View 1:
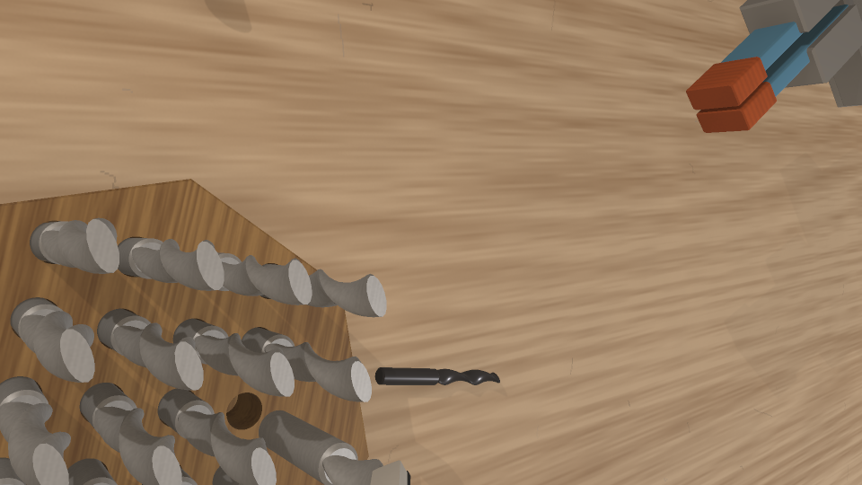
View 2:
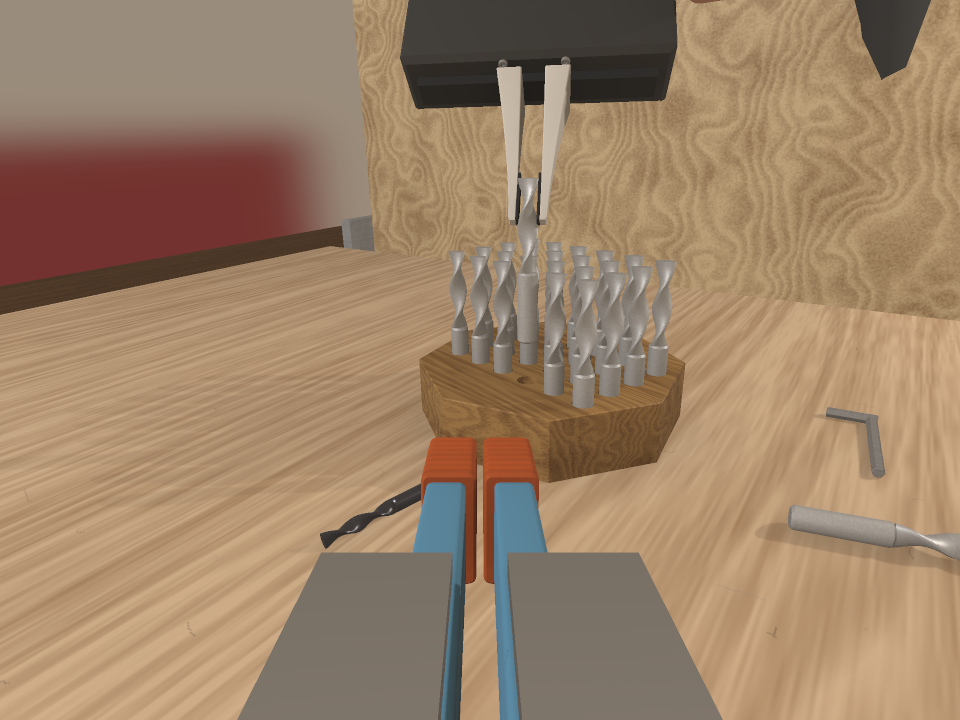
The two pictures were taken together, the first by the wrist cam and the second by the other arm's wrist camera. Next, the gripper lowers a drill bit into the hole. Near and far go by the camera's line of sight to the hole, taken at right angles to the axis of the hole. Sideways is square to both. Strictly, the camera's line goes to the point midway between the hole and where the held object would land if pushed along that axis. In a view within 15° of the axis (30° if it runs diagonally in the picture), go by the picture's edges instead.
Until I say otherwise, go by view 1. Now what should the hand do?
It's lined up and straight, so guide it straight in.
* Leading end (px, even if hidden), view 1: (275,428)
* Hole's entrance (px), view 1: (244,411)
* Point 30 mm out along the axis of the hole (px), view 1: (283,433)
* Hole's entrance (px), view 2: (527,380)
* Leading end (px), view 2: (527,341)
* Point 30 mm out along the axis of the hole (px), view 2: (527,330)
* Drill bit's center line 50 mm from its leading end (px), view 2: (527,252)
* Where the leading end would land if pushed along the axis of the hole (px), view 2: (527,380)
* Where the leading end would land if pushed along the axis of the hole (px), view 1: (244,410)
